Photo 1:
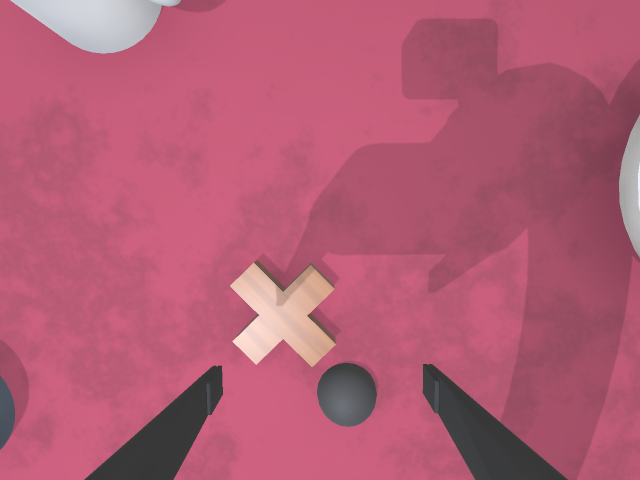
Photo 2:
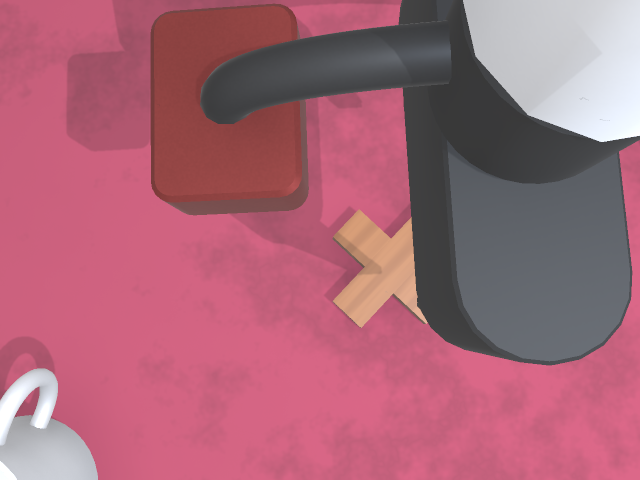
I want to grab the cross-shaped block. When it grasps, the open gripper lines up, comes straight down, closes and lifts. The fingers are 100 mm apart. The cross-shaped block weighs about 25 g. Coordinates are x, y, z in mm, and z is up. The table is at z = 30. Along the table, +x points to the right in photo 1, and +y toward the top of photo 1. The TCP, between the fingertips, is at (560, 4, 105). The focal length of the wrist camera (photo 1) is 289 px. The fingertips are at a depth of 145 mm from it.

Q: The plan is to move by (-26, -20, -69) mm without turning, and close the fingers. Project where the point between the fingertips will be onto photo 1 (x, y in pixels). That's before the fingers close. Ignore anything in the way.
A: (287, 354)

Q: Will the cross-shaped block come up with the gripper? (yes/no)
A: no
